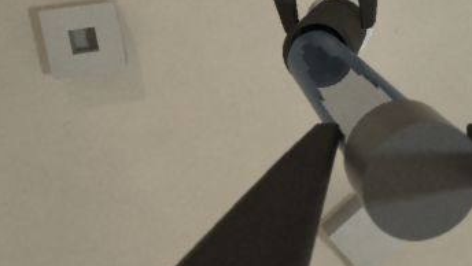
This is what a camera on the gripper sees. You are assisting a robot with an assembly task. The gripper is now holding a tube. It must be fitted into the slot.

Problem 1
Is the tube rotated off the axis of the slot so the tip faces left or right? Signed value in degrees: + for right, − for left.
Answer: -20
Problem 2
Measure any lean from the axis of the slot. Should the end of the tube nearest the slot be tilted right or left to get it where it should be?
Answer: right
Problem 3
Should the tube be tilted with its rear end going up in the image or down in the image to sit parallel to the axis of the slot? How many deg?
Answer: 1° down
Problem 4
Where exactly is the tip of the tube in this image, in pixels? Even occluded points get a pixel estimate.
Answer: (316, 58)
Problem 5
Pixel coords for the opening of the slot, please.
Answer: (318, 53)
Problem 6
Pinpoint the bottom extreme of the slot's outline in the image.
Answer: (319, 82)
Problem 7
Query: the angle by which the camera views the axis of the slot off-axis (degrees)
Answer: 16
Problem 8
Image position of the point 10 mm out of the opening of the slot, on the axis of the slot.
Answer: (312, 61)
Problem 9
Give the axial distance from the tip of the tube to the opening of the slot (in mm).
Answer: 6
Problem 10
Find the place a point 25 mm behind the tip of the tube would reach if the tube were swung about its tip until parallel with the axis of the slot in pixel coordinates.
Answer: (299, 82)
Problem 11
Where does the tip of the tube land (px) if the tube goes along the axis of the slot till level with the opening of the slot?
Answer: (319, 54)
